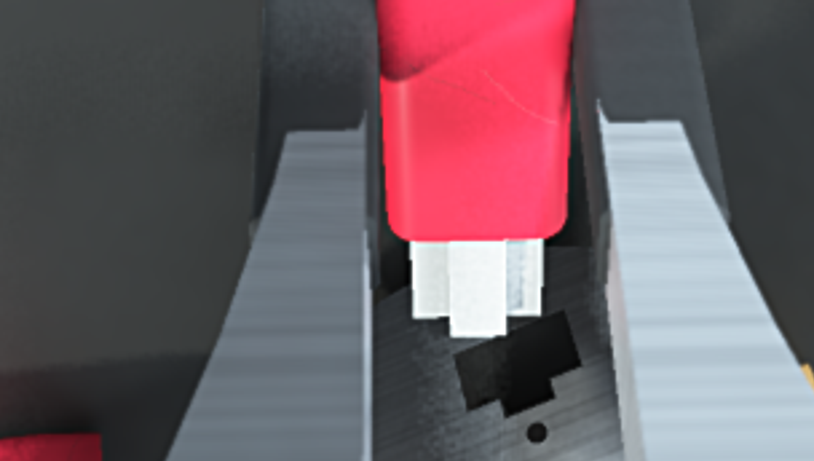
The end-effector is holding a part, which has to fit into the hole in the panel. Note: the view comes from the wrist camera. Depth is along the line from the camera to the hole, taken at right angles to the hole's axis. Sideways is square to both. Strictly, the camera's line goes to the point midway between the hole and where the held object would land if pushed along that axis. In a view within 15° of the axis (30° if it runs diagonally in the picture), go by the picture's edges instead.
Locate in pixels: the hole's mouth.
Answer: [516, 360]
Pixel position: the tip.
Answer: [475, 288]
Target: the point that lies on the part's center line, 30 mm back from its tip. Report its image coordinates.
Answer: [473, 62]
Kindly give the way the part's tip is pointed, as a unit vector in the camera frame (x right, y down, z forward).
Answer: [0.05, 0.77, 0.64]
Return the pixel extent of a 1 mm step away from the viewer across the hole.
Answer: 8.6
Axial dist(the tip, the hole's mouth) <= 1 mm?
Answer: No
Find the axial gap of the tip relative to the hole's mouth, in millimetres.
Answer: 10.7 mm
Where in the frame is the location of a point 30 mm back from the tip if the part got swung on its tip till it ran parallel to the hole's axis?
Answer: [351, 89]
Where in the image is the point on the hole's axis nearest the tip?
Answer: [478, 299]
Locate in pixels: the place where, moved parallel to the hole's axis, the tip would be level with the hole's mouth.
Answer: [514, 349]
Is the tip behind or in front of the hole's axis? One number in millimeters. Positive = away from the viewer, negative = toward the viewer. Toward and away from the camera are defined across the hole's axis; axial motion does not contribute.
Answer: 1.2
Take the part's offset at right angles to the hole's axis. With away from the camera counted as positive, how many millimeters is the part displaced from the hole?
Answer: 1.2 mm
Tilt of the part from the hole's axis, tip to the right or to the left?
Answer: Left
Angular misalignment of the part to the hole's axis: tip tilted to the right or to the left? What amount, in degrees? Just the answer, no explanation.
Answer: Left, 19.0°
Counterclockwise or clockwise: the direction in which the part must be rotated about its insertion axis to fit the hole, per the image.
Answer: counterclockwise
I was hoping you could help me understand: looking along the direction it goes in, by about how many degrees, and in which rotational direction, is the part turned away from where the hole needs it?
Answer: 10.3° clockwise
